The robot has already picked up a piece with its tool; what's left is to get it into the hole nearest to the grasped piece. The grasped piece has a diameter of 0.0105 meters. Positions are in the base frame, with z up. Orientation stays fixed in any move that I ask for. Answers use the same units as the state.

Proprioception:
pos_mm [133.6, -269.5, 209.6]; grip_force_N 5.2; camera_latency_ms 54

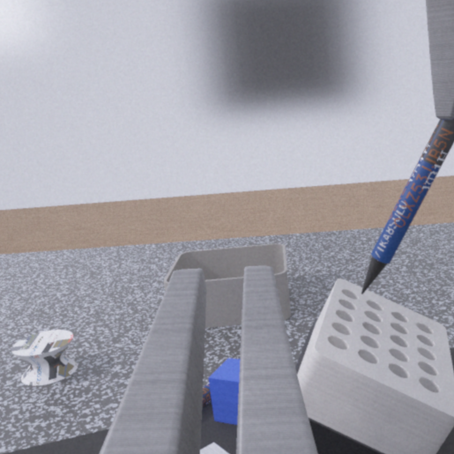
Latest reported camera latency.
54 ms
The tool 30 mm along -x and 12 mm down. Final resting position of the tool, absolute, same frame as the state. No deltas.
[103.6, -269.5, 197.6]
